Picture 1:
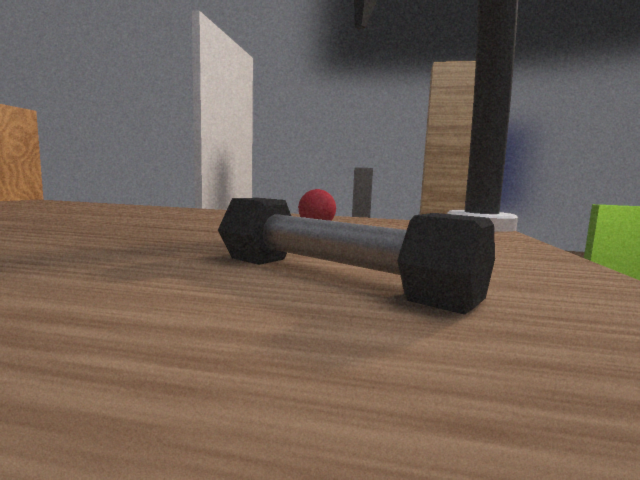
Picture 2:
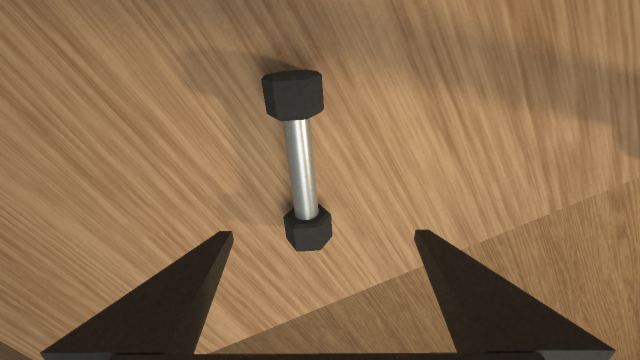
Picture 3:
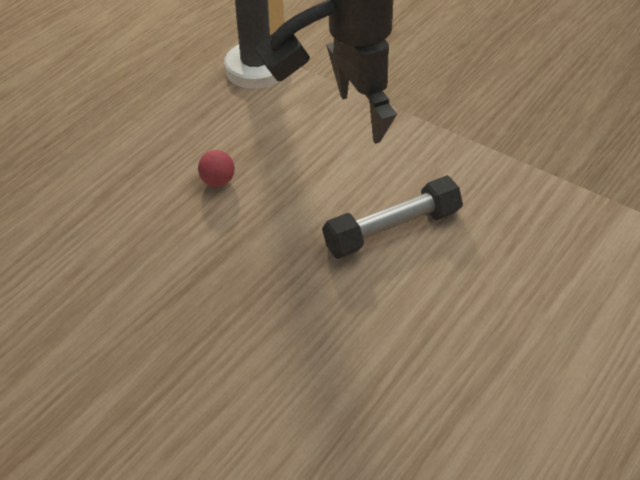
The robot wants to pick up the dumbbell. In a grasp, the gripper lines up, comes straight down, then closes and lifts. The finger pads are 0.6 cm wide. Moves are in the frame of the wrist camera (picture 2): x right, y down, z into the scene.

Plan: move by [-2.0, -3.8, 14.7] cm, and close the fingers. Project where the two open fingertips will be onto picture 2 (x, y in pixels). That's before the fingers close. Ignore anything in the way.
[259, 164] and [341, 164]

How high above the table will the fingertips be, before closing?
1.6 cm

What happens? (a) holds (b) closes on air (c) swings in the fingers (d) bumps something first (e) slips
a

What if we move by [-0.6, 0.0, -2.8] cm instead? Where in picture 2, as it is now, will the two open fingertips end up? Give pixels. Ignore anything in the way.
[188, 252] and [425, 250]

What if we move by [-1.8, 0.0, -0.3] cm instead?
[187, 236] and [373, 235]
